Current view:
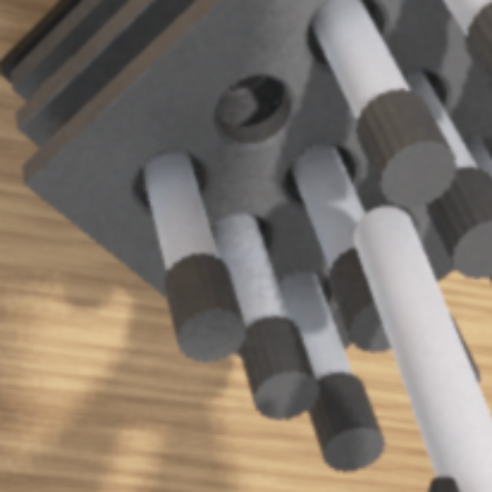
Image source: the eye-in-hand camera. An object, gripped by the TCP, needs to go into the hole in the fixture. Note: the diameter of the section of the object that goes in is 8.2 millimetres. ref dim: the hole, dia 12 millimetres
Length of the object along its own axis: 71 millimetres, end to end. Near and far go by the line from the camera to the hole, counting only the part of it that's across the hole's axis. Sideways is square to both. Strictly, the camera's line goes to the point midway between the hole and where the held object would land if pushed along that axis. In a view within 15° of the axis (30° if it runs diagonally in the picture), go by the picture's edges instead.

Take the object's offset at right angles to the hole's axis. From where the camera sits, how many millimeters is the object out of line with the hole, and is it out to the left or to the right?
10.5 mm, to the right
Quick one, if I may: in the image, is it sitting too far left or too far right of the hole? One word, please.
right
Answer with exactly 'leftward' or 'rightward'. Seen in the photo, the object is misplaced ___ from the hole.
rightward
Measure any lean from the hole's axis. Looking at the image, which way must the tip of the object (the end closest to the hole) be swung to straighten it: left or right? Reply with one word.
left
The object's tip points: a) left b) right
b
